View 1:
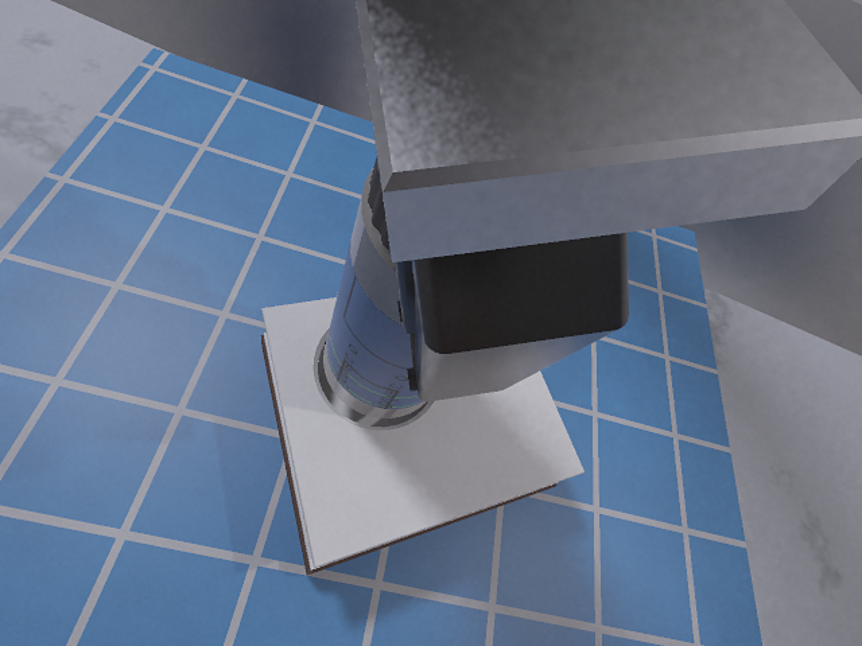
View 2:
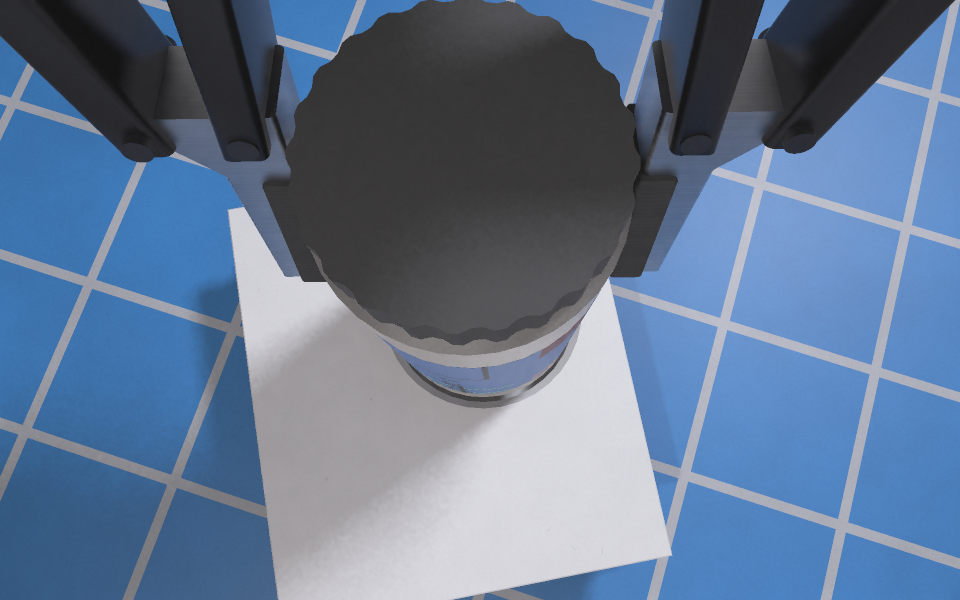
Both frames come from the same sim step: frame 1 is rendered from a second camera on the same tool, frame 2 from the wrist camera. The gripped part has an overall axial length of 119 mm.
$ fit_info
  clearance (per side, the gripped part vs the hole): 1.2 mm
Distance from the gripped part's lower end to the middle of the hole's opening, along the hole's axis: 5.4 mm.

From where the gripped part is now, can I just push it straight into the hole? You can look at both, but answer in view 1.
Yes. It's lined up and straight, so guide it straight in.
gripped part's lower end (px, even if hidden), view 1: (382,361)
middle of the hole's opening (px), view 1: (379,366)
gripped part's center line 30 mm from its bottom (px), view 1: (397,334)
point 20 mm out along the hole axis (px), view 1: (387,348)
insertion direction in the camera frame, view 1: [-0.26, 0.47, 0.84]
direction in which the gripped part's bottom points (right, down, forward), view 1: [-0.28, 0.44, 0.85]
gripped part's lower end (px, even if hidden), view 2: (483,306)
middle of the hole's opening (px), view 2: (482,308)
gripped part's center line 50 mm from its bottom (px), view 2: (477,268)
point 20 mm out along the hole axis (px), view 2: (483,294)
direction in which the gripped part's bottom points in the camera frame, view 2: [0.03, 0.19, 0.98]
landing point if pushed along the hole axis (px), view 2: (482,310)
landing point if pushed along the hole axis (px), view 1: (380,366)
